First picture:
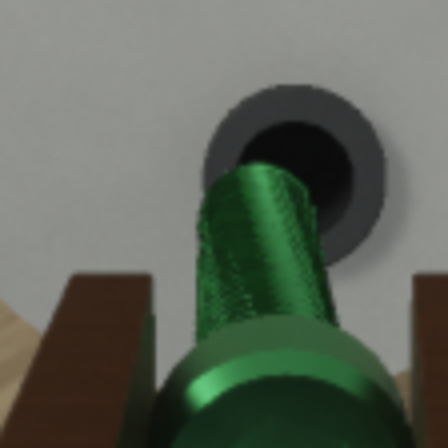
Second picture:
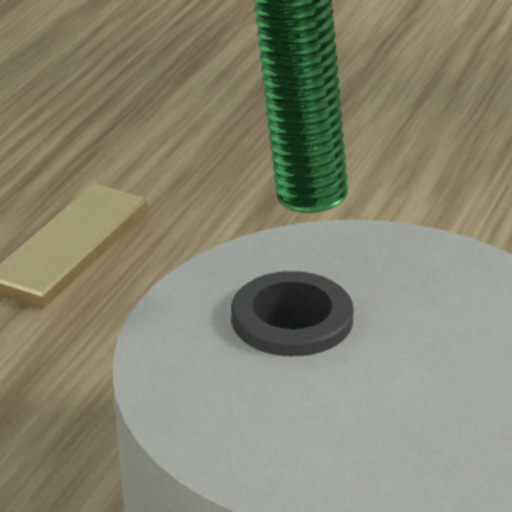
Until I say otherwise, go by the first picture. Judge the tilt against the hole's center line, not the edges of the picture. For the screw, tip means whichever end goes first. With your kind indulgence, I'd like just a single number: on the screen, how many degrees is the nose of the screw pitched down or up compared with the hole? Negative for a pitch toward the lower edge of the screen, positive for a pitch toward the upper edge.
+4.0°

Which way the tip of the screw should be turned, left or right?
It should be turned to the right.

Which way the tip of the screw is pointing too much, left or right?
It points too much to the left.

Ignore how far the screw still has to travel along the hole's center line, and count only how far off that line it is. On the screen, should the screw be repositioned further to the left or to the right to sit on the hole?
It should be repositioned further to the right.

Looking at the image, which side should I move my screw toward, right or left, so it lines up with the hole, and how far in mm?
Right, 3.4 mm

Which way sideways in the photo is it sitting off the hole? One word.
left
